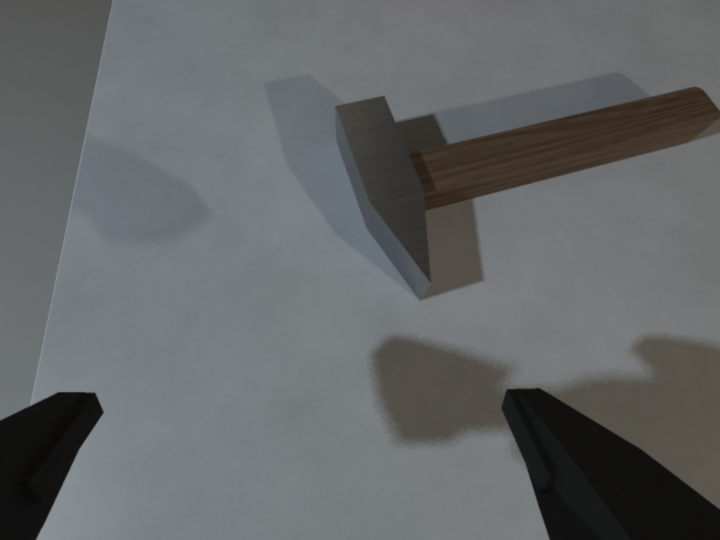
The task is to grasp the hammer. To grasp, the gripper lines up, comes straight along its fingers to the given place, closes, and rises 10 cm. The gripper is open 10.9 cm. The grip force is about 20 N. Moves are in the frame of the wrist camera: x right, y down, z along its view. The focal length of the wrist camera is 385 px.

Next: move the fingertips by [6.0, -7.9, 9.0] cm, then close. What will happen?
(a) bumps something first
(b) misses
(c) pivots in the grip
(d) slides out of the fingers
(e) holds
e
